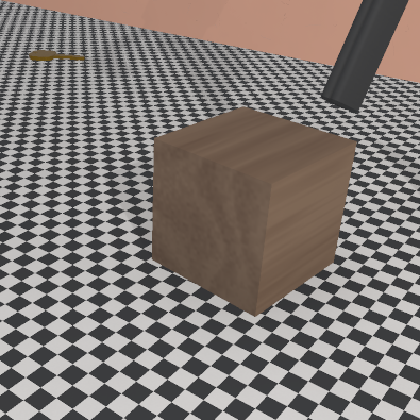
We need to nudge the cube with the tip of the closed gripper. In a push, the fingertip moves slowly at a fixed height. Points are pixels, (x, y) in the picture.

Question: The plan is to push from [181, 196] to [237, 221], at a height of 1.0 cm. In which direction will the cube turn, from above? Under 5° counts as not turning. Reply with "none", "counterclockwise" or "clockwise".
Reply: clockwise
